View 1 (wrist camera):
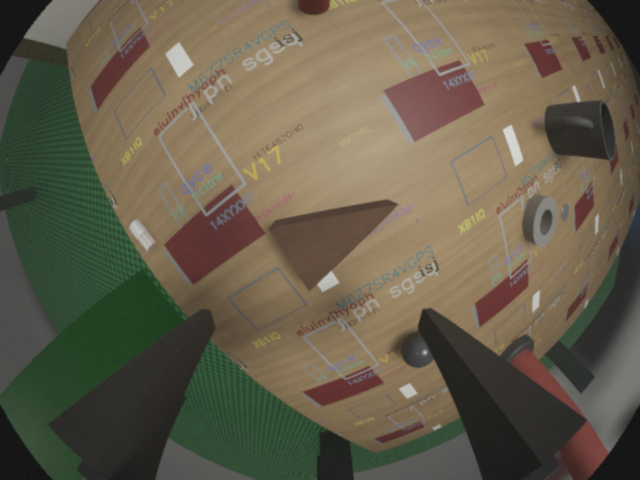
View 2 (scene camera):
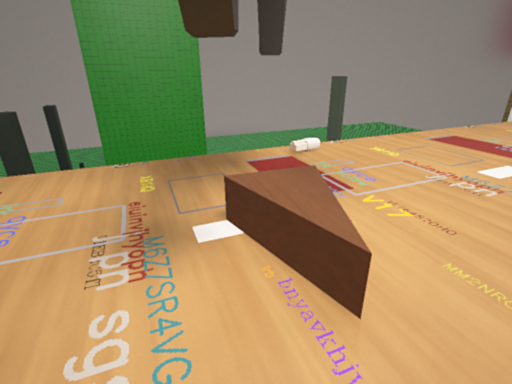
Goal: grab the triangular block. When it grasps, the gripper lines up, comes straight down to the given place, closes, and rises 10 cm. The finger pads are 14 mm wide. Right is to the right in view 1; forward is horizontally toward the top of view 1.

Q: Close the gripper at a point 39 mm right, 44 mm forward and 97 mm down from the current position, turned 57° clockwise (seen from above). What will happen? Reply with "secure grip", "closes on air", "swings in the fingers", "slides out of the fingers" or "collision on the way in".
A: collision on the way in
